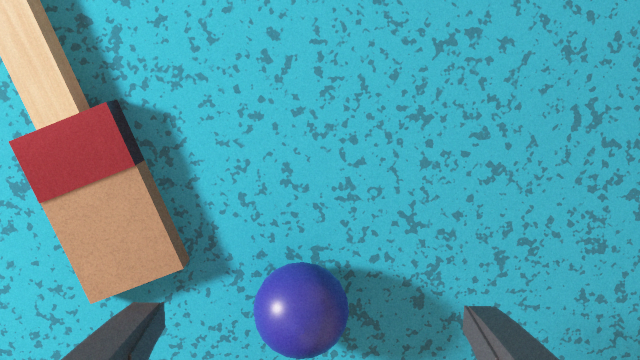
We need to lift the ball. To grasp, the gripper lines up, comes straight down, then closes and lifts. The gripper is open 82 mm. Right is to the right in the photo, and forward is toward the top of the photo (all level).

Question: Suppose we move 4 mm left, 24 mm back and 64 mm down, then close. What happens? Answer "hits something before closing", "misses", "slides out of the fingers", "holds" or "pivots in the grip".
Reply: holds
